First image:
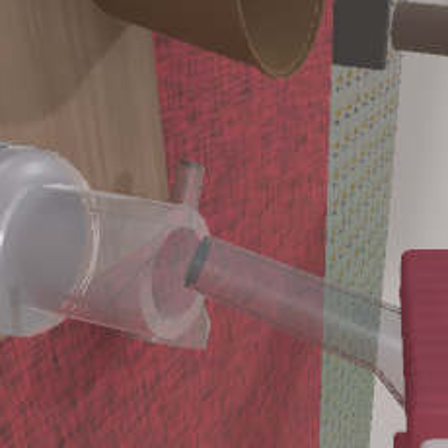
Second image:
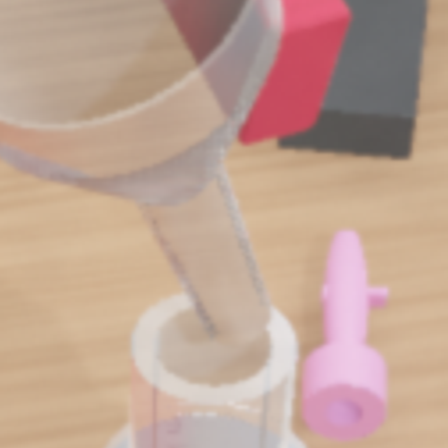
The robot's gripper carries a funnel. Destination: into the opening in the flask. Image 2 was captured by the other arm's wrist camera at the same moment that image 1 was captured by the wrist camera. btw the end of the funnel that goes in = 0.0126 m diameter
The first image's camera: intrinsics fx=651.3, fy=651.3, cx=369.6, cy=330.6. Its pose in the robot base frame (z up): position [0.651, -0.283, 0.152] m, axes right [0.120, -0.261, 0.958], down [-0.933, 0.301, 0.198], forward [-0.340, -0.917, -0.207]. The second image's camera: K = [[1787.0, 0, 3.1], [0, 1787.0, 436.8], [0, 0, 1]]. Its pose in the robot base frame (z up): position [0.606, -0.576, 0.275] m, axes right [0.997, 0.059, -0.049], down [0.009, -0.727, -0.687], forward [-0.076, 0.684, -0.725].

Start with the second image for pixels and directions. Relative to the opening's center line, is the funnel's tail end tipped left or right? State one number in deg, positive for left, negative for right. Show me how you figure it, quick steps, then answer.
Leading end at [238, 316]
50 mm back along its center line: [142, 101]
If it were straight, that would be at [256, 22]
The difference has a component of 107.9 px left
At about 8.1 px/mm, that's 107.9 / 8.1 = 13.3 mm
Its tail end leans asin(13.3 / 50) = 15° that way, so its leading end points right
Answer: 15
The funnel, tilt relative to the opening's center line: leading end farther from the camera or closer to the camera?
farther
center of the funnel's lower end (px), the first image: [196, 261]
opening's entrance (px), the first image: [179, 274]
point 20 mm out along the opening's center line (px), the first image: [282, 294]
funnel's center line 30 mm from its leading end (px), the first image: [354, 326]
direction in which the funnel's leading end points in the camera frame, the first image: [-0.92, -0.38, -0.12]
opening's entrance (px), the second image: [213, 345]
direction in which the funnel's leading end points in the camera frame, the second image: [0.34, 0.47, 0.81]
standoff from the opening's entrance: 4.2 mm
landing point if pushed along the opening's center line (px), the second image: [236, 337]
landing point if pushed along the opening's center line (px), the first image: [174, 257]
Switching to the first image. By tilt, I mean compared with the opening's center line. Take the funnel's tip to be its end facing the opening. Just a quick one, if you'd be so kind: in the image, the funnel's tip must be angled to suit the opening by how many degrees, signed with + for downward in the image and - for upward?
+11°
